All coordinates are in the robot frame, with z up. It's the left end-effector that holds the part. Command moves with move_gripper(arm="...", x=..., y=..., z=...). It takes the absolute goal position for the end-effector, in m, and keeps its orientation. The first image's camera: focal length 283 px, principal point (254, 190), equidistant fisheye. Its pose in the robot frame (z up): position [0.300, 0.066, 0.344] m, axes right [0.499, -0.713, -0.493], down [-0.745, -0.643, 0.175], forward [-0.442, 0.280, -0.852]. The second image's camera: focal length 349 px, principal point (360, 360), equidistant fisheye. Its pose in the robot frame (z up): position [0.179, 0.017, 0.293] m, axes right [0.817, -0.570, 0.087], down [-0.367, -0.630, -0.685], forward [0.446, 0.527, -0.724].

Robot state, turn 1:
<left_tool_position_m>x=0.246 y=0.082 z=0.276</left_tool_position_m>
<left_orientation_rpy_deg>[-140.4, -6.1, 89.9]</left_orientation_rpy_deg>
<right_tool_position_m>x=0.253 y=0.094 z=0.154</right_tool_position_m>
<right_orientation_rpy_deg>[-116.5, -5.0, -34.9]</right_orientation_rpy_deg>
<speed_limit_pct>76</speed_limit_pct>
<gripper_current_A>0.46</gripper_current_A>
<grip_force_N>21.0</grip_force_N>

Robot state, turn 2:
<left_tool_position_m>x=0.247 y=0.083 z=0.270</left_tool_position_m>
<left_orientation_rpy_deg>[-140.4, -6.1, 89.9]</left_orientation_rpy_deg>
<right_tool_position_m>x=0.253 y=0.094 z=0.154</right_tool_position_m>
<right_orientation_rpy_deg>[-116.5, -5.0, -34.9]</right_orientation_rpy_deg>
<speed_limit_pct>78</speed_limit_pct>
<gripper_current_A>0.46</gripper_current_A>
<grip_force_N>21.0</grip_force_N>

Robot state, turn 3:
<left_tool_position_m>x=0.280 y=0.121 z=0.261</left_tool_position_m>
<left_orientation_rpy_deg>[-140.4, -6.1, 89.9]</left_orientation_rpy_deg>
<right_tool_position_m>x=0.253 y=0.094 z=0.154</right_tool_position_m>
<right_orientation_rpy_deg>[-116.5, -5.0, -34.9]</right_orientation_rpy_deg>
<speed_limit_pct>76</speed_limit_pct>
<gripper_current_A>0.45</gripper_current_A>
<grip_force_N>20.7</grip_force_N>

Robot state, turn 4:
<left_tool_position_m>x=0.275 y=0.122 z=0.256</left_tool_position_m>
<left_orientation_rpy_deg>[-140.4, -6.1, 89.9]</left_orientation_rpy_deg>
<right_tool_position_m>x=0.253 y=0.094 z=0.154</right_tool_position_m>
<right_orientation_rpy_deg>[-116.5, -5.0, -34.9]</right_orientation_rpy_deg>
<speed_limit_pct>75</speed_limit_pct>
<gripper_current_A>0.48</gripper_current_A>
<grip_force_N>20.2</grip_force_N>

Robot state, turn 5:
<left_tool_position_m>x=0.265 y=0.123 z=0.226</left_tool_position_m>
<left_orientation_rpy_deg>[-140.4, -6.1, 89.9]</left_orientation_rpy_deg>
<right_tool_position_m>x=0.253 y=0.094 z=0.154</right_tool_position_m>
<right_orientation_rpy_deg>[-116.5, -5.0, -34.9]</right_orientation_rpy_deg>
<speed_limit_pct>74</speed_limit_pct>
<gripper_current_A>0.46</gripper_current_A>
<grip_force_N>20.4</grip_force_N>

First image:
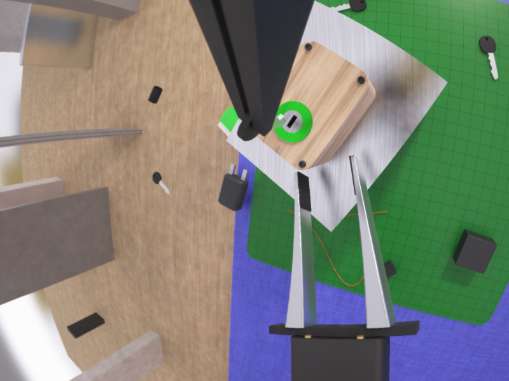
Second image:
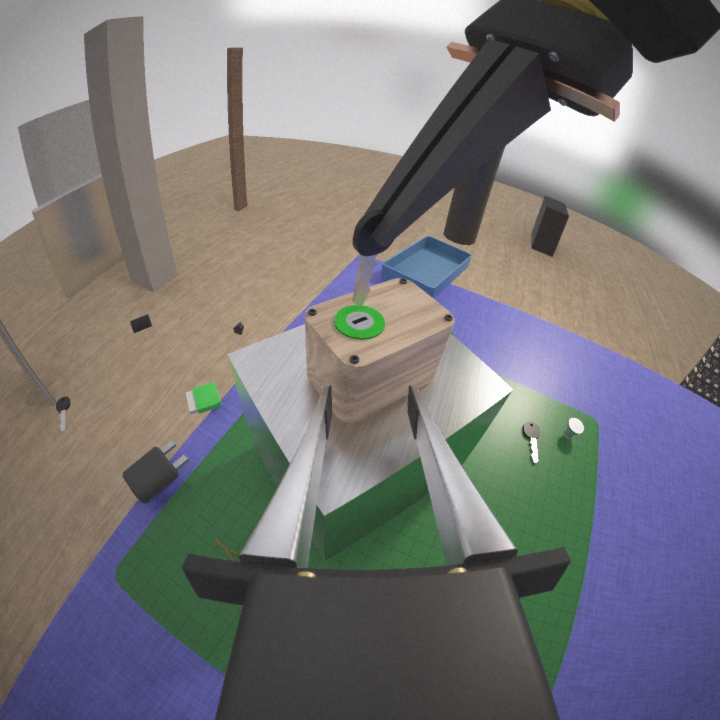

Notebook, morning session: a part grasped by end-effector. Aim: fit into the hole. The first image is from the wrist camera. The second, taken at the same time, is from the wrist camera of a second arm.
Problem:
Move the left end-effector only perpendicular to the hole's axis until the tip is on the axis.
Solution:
move_gripper(arm="left", x=0.266, y=0.122, z=0.226)
